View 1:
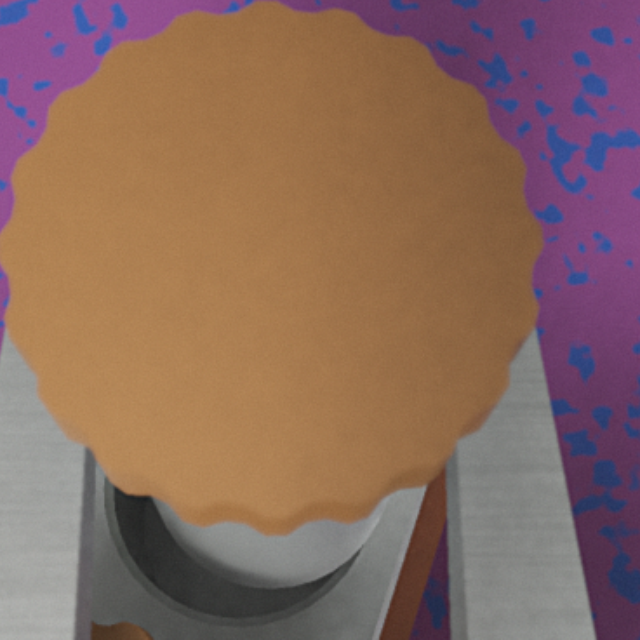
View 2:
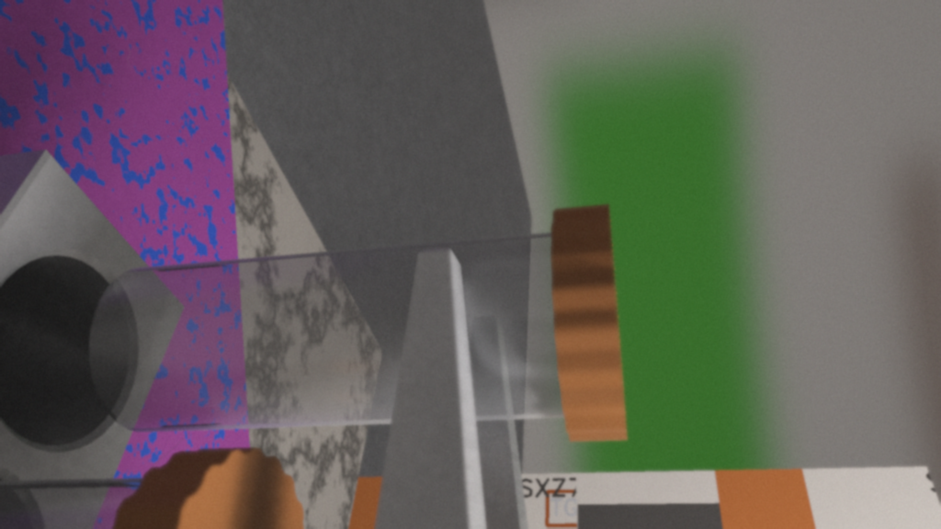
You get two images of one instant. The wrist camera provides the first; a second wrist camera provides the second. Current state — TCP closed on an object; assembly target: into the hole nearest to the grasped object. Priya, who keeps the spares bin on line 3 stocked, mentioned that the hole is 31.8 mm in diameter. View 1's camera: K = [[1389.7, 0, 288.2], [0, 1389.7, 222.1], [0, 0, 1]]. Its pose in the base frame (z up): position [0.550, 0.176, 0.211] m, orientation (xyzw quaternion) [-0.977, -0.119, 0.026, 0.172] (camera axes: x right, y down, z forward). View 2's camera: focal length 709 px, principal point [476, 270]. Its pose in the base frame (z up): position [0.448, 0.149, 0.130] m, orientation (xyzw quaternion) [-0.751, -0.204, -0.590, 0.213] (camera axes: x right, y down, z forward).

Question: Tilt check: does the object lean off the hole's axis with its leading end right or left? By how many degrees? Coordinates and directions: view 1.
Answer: 1.2° left
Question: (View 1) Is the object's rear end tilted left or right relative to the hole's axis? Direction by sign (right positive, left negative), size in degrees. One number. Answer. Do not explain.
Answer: 1.2
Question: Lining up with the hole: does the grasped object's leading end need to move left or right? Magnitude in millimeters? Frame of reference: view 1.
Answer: 4.2 mm left
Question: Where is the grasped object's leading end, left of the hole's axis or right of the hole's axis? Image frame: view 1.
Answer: right
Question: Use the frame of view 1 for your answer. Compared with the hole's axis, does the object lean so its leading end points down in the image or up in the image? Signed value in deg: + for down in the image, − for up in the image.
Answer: 0.2
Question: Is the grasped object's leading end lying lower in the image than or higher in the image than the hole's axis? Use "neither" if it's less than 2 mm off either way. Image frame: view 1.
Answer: neither
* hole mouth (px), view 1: [239, 485]
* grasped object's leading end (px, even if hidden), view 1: [271, 467]
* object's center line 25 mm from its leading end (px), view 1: [271, 422]
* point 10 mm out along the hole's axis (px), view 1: [236, 471]
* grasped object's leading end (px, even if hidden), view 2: [143, 348]
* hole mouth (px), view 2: [70, 348]
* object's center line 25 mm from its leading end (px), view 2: [278, 340]
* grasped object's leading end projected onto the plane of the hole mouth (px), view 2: [88, 352]
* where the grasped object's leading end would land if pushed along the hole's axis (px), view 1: [272, 483]
